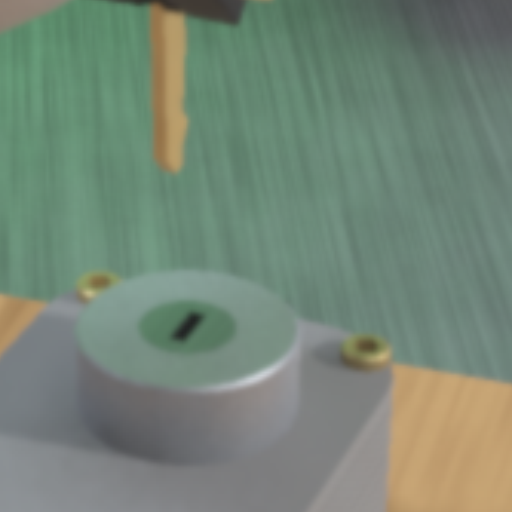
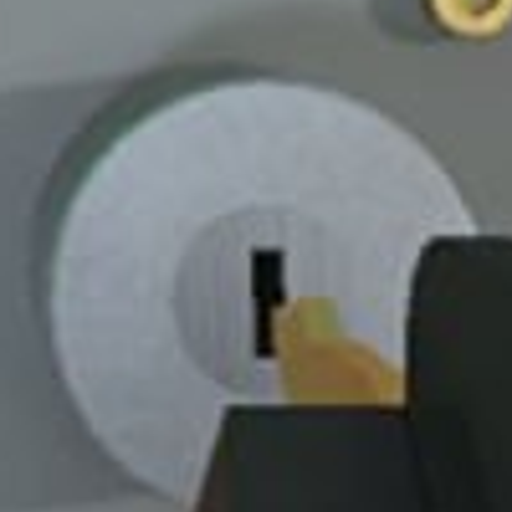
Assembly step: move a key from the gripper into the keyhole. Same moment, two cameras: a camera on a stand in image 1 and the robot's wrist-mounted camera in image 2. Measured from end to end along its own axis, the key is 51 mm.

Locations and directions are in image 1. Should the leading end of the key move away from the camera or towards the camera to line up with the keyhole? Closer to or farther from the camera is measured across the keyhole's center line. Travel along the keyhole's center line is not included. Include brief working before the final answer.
Image 1: tip at [172, 167], keyhole at [187, 326]
Image 2: tip at [290, 325], keyhole at [268, 302]
Let g be the gap along the axis, d the offset away from image 1's camera, and s the offset to the right in image 1
s ≈ -2.0 mm
In image 1 it looks 20.1 mm out along the axis: 0.84 g + 0.54 d = 20.1
In image 2 it looks 1.6 mm out along the axis: 0.29 g - 0.88 d + 0.38 s = 1.6
Solving: g = 21.2 mm, d = 4.3 mm
Answer: Towards

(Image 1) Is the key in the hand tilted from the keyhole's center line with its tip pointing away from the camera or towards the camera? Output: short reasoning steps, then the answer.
If it were straight, the key would be seen about 61° from end-on
It's seen about 59° from end-on
Its rear end leans 61 - 59 = 2° towards the camera, so its tip points away from the camera
Answer: Away
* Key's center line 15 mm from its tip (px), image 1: [170, 63]
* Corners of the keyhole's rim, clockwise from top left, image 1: [190, 311], [206, 315], [184, 342], [168, 338]
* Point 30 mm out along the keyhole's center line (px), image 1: [188, 122]
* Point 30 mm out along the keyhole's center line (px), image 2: [401, 420]
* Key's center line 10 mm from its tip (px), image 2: [337, 375]
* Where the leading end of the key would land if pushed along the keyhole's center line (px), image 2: [213, 255]
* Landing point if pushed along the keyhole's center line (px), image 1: [171, 309]
